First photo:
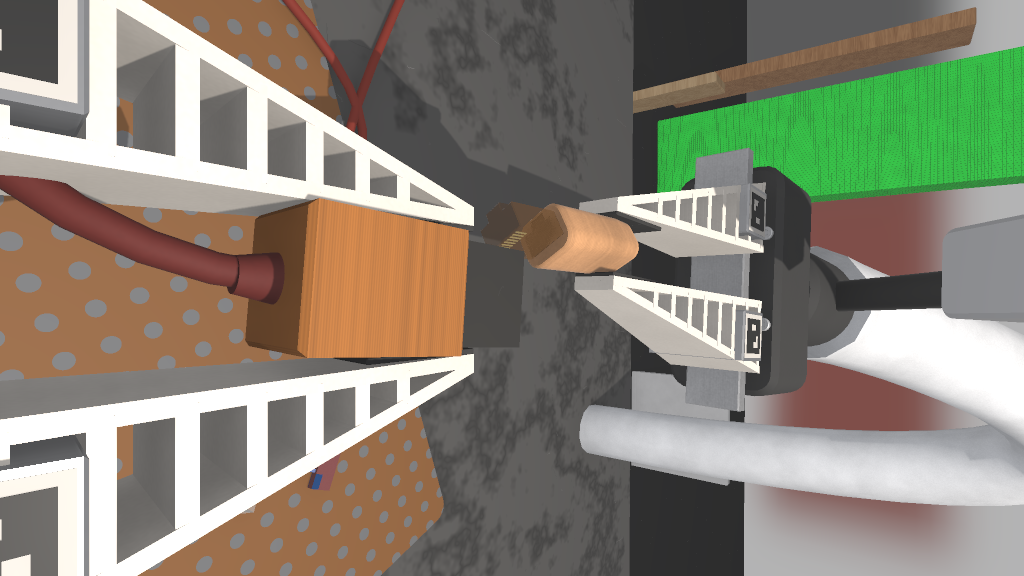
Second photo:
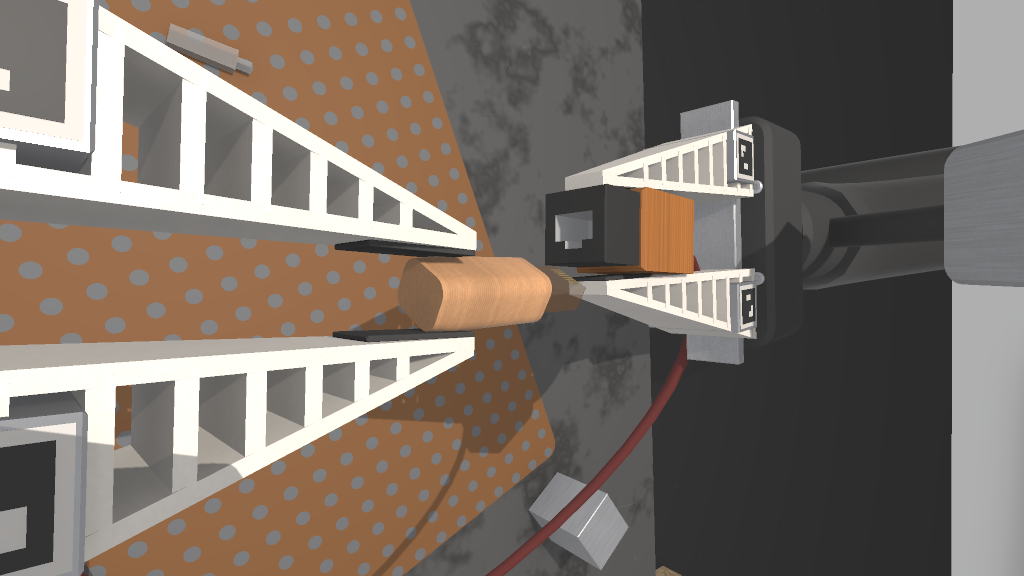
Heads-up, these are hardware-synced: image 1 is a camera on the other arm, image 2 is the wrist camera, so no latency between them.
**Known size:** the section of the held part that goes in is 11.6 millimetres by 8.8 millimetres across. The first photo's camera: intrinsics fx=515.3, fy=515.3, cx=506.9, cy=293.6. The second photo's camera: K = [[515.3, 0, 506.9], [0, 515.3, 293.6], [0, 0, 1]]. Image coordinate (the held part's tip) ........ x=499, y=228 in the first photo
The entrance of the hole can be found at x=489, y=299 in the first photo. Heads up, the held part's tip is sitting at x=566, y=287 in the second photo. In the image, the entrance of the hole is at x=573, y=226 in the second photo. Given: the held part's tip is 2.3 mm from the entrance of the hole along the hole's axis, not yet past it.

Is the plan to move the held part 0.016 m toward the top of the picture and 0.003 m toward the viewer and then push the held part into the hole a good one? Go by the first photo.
No. That move goes the wrong way. Swing the held part's rear end 2° toward the bottom of the picture, pivoting on its tip. Twist it 30° anticlockwise, as seen from its rear end. Shift the held part 0.016 m toward the bottom of the picture and 0.003 m toward the viewer. Then slide it straight in.
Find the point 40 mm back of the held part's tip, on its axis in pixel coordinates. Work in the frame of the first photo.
x=601, y=246
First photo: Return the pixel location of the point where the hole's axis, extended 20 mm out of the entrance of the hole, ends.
x=548, y=304
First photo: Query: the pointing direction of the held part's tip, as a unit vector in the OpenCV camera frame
[-0.71, -0.04, -0.70]
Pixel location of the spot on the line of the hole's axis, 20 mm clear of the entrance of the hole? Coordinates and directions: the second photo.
x=521, y=218
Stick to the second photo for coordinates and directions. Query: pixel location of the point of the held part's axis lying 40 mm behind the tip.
x=445, y=293
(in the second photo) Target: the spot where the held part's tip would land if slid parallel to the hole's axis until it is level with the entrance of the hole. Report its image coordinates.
x=571, y=287
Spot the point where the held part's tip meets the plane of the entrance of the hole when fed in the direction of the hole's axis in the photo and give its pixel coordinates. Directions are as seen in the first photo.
x=492, y=226
